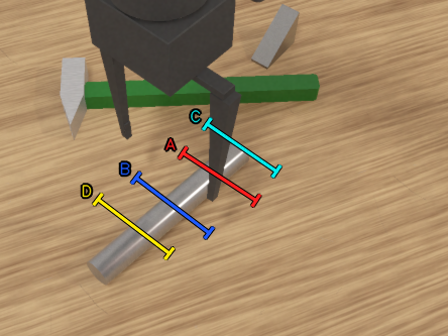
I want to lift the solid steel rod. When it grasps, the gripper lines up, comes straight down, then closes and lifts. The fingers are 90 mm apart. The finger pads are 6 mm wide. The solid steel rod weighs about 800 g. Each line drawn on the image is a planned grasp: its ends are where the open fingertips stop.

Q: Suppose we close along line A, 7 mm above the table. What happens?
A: It swings in the fingers, since they grip too far from its center of mass.
